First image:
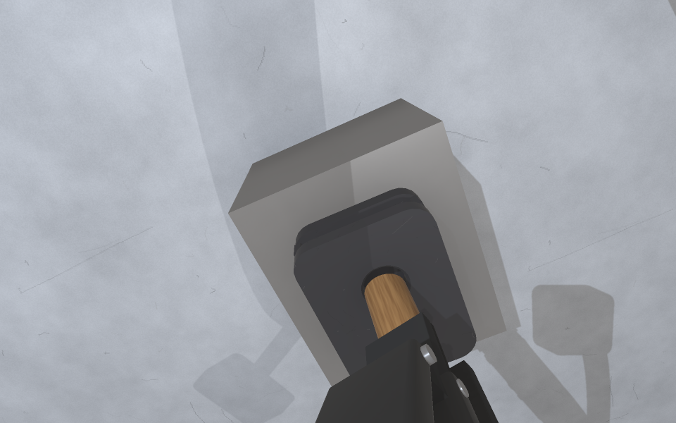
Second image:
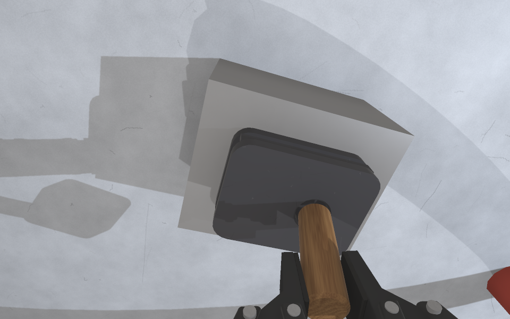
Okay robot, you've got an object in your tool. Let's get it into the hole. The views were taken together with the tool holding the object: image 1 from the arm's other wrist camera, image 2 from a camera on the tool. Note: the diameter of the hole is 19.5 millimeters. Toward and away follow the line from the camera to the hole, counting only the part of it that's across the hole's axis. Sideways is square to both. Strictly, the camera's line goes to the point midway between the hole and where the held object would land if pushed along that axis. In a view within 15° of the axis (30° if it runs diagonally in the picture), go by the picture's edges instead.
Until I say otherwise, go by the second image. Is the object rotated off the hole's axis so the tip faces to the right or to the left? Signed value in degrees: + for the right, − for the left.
7
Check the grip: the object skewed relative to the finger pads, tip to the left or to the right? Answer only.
right
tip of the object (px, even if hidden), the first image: [384, 288]
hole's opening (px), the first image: [386, 287]
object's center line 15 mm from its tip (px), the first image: [394, 313]
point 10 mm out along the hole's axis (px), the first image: [390, 301]
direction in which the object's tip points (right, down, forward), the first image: [-0.15, -0.48, 0.86]
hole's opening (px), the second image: [312, 214]
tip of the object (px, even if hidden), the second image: [314, 215]
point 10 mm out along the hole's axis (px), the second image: [316, 226]
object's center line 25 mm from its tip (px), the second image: [318, 246]
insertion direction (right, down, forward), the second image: [-0.04, -0.45, 0.89]
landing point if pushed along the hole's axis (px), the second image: [313, 213]
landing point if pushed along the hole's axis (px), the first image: [384, 286]
